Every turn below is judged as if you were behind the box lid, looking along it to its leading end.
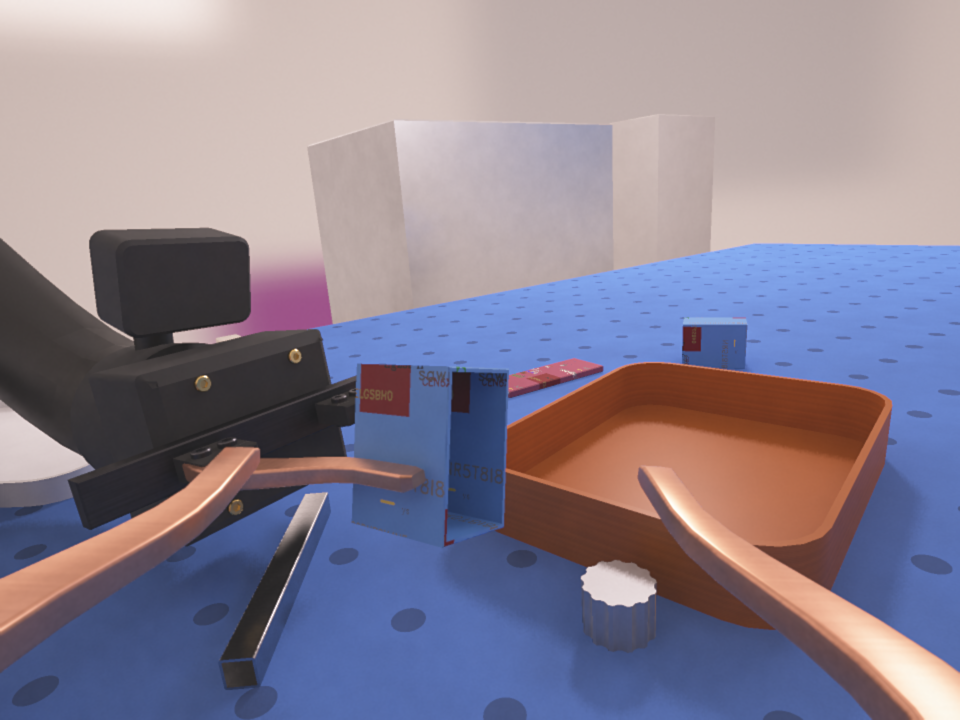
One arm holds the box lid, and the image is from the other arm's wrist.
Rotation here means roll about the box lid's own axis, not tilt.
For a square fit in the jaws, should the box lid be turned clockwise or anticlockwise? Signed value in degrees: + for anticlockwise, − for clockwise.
-16.5

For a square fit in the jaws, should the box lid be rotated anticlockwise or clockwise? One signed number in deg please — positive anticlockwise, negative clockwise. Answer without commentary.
-16.5

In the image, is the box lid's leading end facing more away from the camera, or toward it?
Toward
